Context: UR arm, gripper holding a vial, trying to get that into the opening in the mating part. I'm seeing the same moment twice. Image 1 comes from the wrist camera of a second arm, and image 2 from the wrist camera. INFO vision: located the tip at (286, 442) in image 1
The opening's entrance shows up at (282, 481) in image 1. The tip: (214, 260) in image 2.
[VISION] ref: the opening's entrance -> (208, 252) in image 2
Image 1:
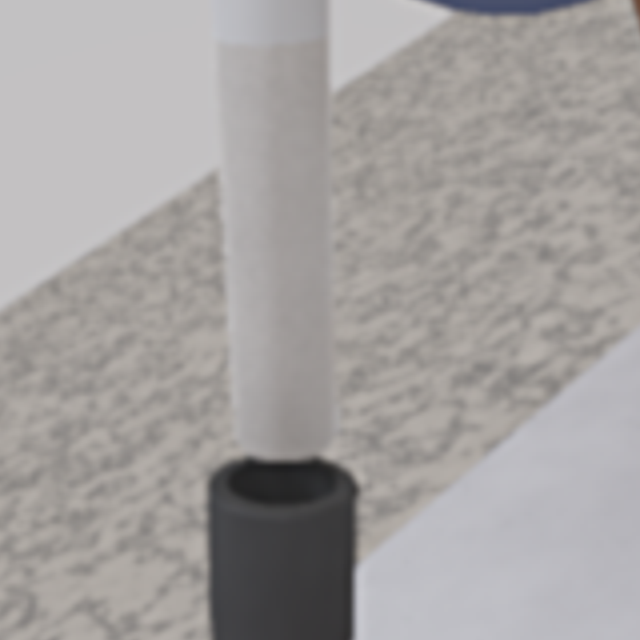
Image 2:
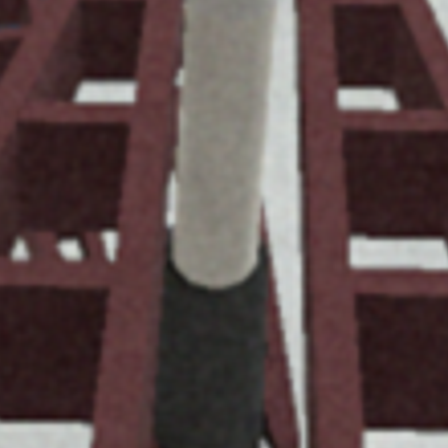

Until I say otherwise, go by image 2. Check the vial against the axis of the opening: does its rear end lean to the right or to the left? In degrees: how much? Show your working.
Tip at (214, 260)
30 mm back along its center line: (228, 51)
If it were straight, that would be at (218, 50)
The difference has a component of 10.1 px to the right
At about 8.98 px/mm, that's 10.1 / 8.98 = 1.1 mm
Its rear end leans asin(1.1 / 30) = 2° that way, so its tip points to the left
Final answer: Right, 2°
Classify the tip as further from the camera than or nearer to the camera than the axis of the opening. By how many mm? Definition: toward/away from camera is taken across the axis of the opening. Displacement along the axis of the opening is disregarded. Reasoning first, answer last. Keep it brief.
Image 2: tip at (214, 260), opening at (208, 252)
Image 1: tip at (286, 442), opening at (282, 481)
Let g be the gap along the axis, d the offset away from image 2's camera, and s the offset to the right in image 2
s ≈ 0.7 mm
In image 2 it looks -0.9 mm out along the axis: 0.76 g + 0.65 d = -0.9
In image 1 it looks 3.8 mm out along the axis: 0.91 g - 0.4 d + 0.11 s = 3.8
Solving: g = 2.3 mm, d = -4.1 mm
Final answer: Nearer, 4.1 mm
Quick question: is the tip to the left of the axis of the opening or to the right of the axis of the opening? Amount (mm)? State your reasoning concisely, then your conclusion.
Tip at (214, 260), opening at (208, 252)
Gap along the axis ≈ 2.3 mm
Pushed straight in, it lands at (213, 275)
Its miss has a component of 5.8 px to the right
Scale that way ≈ 8.26 px/mm
Offset = 5.8 / 8.26 = 0.7 mm
Final answer: Right, 0.7 mm
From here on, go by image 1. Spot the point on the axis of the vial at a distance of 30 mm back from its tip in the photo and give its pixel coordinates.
(274, 123)
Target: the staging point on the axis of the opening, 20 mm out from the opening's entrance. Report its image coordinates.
(282, 277)
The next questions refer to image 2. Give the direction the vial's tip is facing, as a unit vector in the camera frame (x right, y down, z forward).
[-0.06, 0.89, 0.45]
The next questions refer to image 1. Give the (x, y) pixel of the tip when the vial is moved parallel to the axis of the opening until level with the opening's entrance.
(286, 464)
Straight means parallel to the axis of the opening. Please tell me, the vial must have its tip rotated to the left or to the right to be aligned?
To the left.
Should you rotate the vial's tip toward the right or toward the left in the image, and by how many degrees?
Toward the left, 2°
